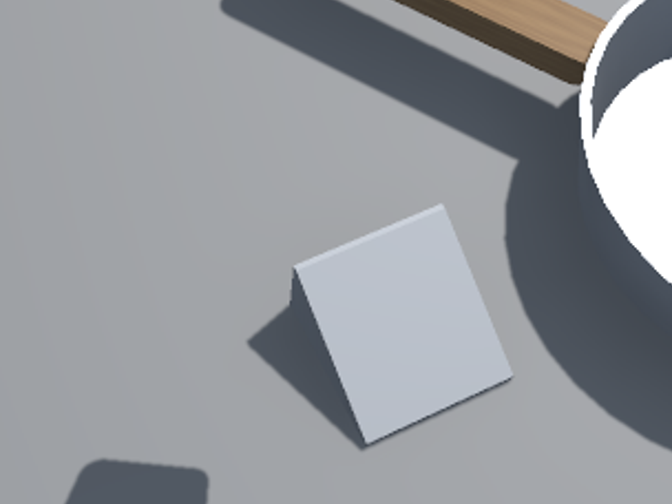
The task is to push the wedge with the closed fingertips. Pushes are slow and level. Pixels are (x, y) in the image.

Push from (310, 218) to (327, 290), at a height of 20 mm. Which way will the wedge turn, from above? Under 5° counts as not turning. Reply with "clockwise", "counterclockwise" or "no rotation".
counterclockwise
